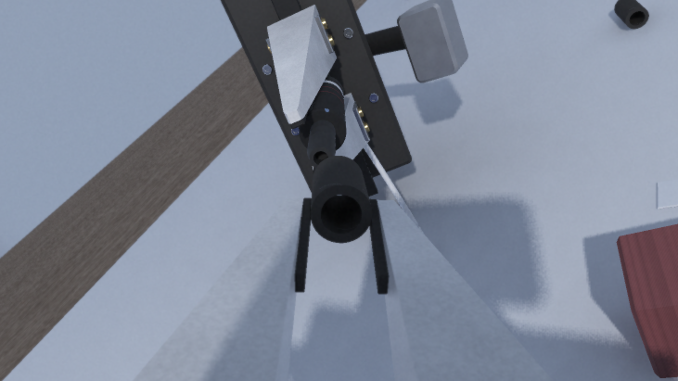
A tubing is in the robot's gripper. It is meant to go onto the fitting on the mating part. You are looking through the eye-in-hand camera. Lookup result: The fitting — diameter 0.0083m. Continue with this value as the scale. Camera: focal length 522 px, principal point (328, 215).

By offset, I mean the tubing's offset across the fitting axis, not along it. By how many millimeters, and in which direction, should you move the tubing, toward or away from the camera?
1.9 mm toward the camera
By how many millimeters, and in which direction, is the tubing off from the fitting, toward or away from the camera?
1.9 mm away from the camera
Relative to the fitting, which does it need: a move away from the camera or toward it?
toward
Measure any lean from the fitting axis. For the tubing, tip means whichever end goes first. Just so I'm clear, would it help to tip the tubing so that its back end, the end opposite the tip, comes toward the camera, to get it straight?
No
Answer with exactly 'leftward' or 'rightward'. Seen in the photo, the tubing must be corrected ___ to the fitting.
leftward
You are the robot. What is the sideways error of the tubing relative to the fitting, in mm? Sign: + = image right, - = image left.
+4.8 mm
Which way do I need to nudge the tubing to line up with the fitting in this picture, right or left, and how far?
Left, 4.8 mm
